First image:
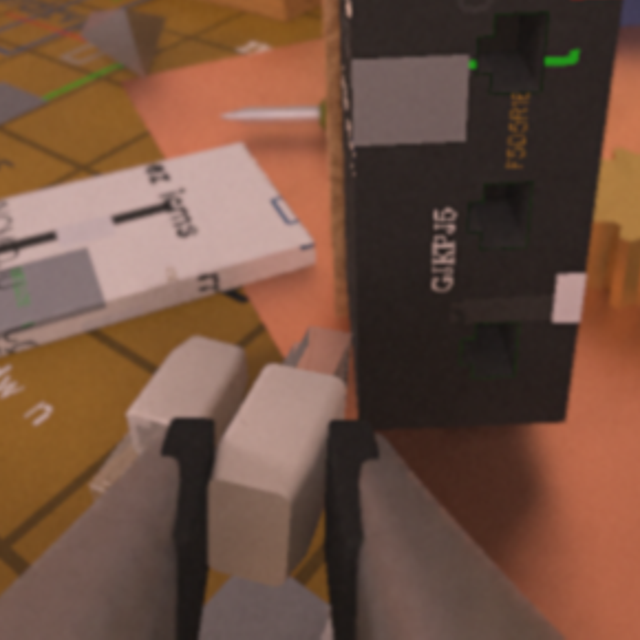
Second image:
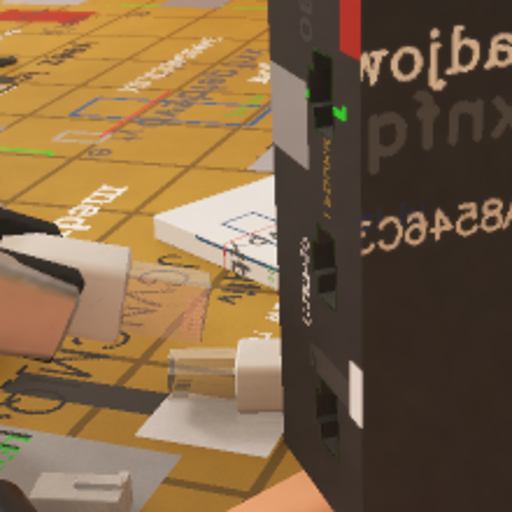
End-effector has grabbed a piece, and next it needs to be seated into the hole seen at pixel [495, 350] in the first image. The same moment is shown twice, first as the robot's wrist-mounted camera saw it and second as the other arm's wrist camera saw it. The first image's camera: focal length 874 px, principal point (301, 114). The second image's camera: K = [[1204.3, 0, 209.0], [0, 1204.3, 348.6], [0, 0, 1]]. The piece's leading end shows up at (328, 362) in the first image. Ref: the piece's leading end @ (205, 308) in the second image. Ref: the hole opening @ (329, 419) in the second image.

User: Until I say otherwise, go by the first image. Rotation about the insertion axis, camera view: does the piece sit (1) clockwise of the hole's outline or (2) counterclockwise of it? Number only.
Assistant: 1
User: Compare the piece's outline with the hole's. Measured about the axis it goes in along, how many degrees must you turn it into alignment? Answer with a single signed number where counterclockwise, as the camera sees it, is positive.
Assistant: +4 degrees
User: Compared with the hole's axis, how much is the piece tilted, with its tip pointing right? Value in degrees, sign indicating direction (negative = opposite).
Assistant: 13
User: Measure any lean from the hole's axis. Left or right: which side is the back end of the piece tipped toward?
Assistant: Left
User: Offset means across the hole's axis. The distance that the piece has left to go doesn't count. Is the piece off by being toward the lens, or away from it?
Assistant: Toward the lens, 15.0 mm.
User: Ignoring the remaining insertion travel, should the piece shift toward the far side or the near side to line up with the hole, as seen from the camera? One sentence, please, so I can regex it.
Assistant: It should shift toward the far side.
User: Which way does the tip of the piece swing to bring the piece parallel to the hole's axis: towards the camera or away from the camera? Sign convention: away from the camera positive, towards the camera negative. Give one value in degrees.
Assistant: -16
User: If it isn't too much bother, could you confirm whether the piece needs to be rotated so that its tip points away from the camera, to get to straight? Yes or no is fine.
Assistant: No
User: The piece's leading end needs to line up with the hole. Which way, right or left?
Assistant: right
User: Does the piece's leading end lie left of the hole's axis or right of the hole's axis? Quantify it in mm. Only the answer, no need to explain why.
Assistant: 27.1 mm left
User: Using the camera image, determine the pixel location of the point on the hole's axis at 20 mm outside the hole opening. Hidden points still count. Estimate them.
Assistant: (522, 442)
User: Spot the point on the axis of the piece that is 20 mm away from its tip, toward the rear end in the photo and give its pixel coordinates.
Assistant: (292, 438)
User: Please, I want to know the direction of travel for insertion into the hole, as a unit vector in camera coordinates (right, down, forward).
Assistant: [-0.01, -0.47, 0.88]
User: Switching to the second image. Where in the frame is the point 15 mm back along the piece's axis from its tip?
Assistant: (125, 295)
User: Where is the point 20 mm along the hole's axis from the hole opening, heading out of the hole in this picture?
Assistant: (217, 443)
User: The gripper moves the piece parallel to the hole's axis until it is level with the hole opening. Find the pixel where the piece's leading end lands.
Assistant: (269, 296)
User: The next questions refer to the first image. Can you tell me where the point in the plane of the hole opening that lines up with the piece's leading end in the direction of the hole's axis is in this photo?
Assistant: (325, 308)
